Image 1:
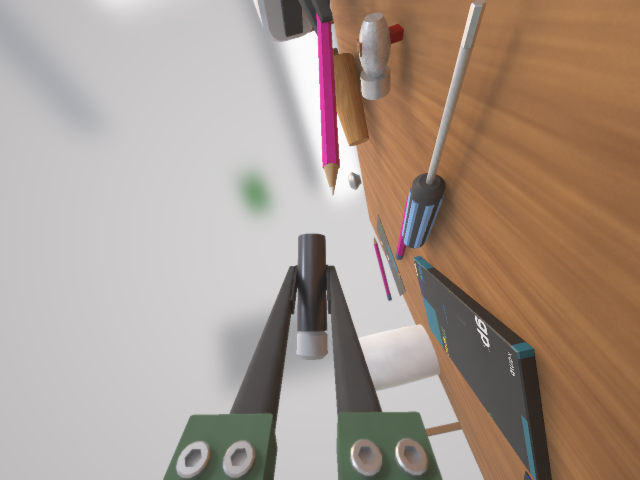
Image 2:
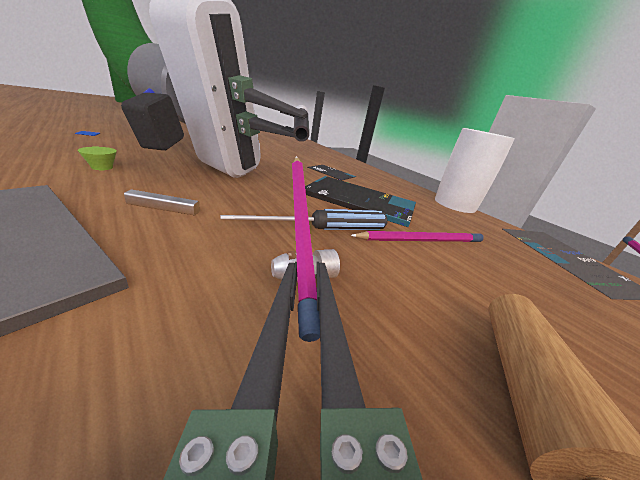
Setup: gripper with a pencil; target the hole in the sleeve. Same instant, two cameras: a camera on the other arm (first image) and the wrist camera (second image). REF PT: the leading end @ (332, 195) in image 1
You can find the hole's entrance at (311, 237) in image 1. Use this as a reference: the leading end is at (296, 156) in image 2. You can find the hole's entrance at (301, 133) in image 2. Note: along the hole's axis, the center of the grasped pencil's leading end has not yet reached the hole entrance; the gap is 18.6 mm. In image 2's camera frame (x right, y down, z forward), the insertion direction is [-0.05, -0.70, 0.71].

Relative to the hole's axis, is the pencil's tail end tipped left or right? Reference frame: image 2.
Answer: right
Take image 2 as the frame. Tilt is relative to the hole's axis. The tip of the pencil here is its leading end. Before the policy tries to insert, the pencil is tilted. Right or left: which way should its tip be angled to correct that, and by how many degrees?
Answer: Right, 2.7 degrees
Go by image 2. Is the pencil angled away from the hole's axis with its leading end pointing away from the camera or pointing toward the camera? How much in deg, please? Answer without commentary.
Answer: 1.2 deg away
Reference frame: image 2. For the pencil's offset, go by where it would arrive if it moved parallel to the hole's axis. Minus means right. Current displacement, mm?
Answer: 4 mm
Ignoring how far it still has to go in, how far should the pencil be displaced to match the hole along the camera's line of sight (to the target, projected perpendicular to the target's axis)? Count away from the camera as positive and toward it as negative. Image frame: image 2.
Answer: -10 mm
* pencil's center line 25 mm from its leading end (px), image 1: (330, 148)
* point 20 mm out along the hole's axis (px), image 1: (311, 196)
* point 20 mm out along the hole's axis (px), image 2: (301, 144)
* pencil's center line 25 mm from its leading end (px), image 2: (297, 173)
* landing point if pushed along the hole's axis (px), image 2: (296, 145)
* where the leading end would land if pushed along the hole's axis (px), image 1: (333, 234)
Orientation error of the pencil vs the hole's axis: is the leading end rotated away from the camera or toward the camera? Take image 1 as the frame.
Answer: toward
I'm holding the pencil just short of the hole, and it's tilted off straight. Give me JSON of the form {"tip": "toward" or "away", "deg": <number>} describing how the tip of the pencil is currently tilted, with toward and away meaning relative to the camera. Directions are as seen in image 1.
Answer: {"tip": "toward", "deg": 2.7}
